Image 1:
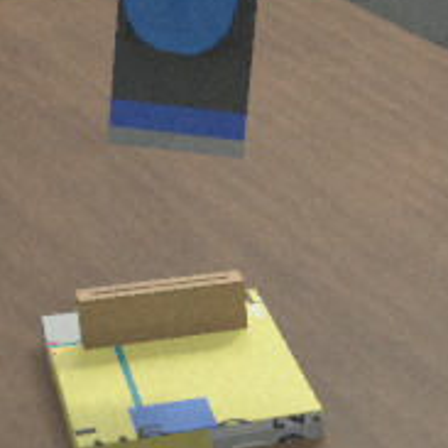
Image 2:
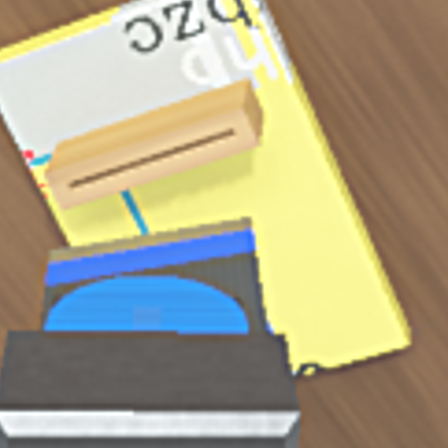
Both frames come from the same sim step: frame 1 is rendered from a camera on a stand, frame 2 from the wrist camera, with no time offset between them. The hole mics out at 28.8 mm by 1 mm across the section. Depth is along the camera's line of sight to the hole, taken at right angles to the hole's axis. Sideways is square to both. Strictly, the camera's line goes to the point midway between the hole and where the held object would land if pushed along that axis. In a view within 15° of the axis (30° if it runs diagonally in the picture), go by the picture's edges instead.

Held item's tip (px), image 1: [175, 151]
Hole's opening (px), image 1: [160, 285]
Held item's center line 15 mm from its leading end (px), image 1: [181, 84]
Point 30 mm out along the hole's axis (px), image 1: [147, 156]
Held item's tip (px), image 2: [151, 234]
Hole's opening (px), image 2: [149, 160]
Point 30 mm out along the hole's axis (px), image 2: [117, 261]
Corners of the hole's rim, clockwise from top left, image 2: [68, 184], [230, 130], [233, 136], [71, 189]
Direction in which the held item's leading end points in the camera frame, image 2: [-0.01, -0.33, 0.94]
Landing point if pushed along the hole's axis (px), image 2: [179, 136]
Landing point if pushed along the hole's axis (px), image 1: [187, 278]
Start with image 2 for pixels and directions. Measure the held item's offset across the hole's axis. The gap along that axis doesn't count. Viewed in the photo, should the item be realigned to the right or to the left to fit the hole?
Left
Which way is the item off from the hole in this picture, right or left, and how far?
Right, 3.3 mm
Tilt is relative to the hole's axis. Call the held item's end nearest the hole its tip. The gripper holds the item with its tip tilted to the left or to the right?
The tip is tilted to the left.
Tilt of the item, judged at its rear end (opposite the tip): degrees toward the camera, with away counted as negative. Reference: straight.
7°
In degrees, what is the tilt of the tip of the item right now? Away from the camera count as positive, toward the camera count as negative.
+7°
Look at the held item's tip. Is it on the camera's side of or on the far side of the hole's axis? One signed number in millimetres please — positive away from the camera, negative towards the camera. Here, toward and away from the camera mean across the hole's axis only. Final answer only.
-5.7
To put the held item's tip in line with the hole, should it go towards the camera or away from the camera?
Away
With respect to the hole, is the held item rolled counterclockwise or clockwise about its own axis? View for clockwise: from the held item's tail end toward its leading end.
Clockwise
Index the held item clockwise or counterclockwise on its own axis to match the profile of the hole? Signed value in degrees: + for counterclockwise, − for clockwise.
13
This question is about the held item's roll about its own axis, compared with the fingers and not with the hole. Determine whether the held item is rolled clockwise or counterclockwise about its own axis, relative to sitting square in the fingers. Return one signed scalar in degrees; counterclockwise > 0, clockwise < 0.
11
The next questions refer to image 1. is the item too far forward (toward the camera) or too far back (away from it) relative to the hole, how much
too far back, 3.1 mm
